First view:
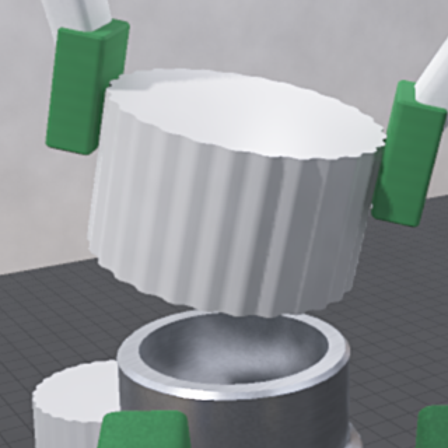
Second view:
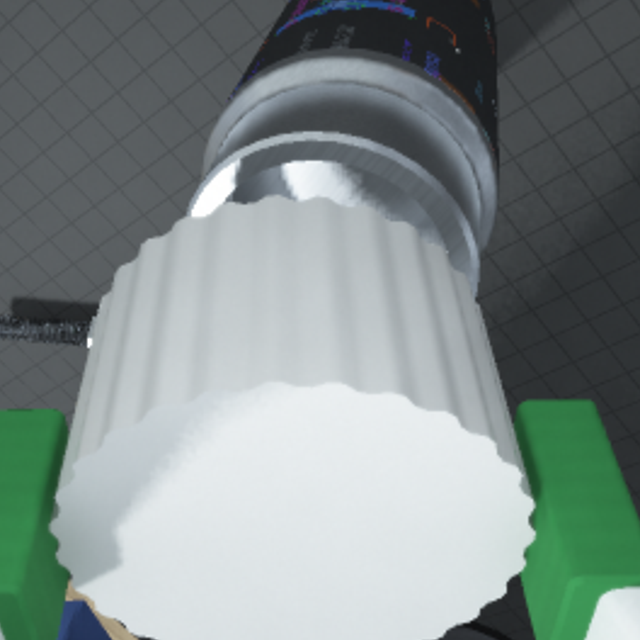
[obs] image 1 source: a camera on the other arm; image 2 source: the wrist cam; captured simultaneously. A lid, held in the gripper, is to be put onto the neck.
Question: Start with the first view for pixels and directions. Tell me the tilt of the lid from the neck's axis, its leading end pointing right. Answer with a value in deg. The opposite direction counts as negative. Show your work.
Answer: Leading end at [222, 251]
20 mm back along its center line: [240, 151]
If it were straight, that would be at [220, 146]
The difference has a component of 20.5 px right
At about 5.52 px/mm, that's 20.5 / 5.52 = 3.7 mm
Its rear end leans asin(3.7 / 20) = 11° that way, so its leading end points left
=> -11

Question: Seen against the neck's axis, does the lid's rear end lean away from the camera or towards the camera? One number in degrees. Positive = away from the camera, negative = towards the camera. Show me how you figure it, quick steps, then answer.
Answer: If it were straight, the lid would be seen about 73° from end-on
It's seen about 66° from end-on
Its rear end leans 73 - 66 = 7° towards the camera, so its leading end points away from the camera
=> -7

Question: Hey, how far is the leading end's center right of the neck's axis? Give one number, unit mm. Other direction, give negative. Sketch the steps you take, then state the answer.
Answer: Leading end at [222, 251], neck at [234, 344]
Gap along the axis ≈ 18.6 mm
Pushed straight on, it lands at [224, 344]
Its miss has a component of 9.3 px left
Scale that way ≈ 5.23 px/mm
Offset = 9.3 / 5.23 = 1.8 mm
=> -1.8
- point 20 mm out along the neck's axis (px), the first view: [232, 244]
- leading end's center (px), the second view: [288, 352]
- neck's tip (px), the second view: [324, 270]
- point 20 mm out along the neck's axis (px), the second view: [300, 359]
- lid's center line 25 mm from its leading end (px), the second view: [292, 521]
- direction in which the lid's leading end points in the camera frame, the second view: [0.00, -0.59, 0.81]
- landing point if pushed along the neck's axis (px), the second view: [312, 270]
